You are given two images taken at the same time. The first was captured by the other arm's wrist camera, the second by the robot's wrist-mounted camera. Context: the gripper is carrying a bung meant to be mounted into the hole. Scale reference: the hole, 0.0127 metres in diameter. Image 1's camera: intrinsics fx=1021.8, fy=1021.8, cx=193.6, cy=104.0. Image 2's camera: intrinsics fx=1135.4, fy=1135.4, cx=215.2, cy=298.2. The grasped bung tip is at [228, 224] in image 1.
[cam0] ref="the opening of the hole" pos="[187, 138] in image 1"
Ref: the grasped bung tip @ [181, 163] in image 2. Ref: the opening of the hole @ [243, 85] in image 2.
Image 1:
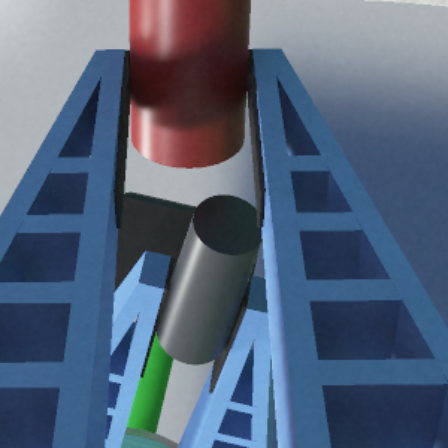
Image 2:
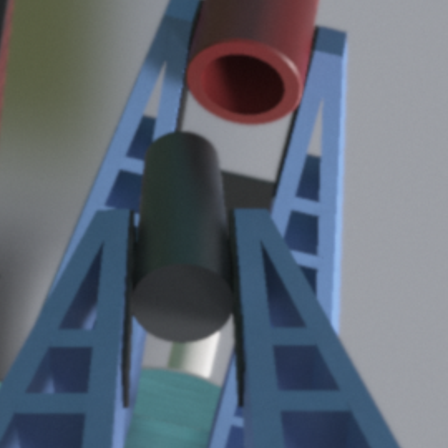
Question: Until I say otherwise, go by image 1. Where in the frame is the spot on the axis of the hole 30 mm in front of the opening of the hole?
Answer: [185, 287]

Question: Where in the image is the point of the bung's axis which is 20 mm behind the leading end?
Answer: [205, 291]

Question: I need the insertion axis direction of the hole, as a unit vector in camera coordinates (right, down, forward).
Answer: [0.02, -0.87, -0.49]

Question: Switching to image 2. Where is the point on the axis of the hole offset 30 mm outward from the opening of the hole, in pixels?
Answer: [207, 243]

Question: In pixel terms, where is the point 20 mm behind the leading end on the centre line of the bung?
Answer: [182, 241]

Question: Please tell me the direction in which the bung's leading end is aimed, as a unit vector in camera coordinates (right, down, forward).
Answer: [-0.03, -0.63, 0.78]

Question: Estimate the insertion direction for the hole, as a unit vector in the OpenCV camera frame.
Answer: [0.17, -0.82, 0.55]

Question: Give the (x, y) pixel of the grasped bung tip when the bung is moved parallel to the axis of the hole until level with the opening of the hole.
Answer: [194, 113]

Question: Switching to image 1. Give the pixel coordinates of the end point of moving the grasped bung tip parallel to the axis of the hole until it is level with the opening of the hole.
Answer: [231, 168]

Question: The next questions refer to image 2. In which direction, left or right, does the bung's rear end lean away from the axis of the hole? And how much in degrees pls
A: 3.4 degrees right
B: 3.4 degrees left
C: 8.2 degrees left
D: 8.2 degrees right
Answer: D

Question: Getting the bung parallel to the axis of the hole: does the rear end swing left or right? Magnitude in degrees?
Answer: 8.2 degrees left

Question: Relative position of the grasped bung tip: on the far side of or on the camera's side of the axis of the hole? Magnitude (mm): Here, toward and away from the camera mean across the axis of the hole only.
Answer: 8.5 mm to the far side

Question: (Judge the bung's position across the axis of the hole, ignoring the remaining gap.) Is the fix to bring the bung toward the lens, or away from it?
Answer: Toward the lens, 8.5 mm.

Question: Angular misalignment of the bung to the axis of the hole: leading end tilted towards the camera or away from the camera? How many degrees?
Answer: 18.7 degrees away

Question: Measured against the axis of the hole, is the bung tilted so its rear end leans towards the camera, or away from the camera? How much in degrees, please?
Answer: 18.7 degrees towards

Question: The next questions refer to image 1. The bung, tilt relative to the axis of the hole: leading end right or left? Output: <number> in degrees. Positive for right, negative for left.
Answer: 9.4

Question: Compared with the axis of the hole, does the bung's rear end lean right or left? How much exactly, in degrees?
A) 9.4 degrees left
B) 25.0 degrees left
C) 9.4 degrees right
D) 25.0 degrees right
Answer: A

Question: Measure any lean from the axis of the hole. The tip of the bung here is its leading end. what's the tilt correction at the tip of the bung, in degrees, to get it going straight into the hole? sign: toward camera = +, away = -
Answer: -18.2°

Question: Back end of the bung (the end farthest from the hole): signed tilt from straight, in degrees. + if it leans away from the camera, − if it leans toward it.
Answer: 18.2°
